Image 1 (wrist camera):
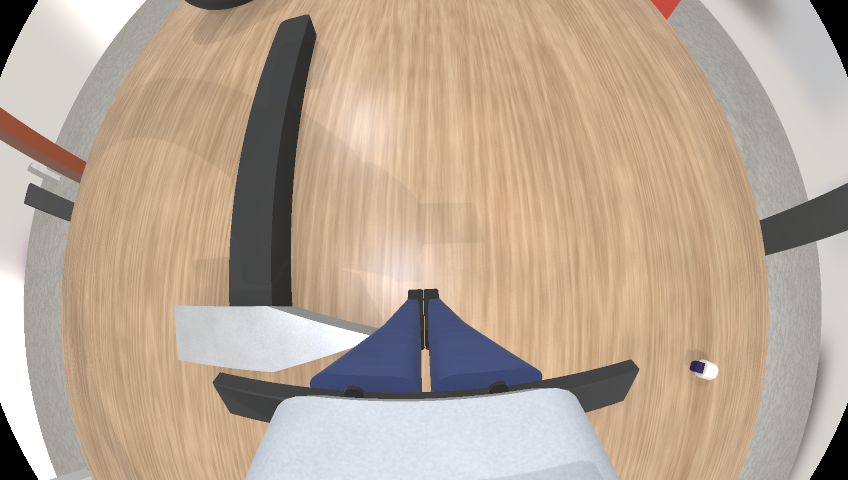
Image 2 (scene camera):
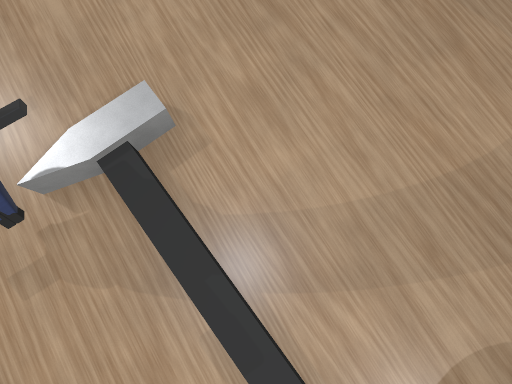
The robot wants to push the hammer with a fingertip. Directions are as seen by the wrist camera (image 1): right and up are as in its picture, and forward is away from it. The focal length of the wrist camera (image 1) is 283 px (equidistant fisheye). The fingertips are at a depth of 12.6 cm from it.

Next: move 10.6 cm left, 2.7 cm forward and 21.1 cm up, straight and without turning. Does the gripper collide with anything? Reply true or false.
false
